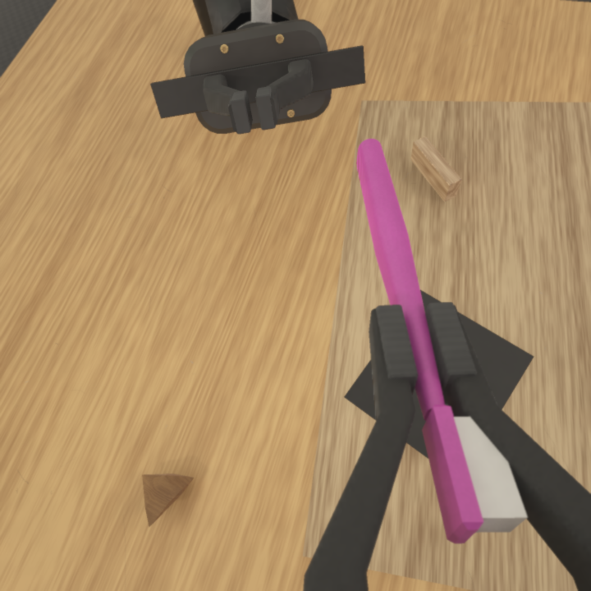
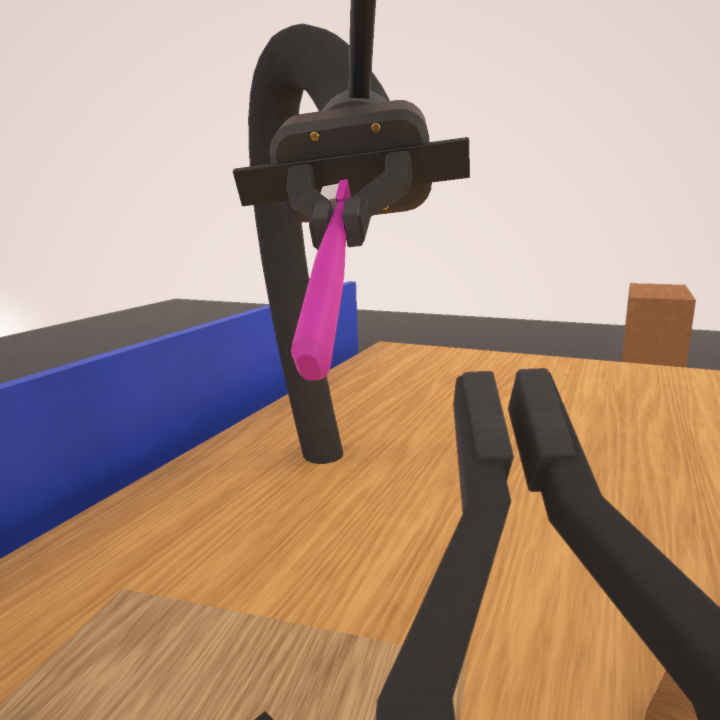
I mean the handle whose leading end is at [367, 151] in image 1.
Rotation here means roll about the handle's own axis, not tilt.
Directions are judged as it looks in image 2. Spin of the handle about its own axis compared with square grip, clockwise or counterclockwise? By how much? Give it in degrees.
counterclockwise, 4°
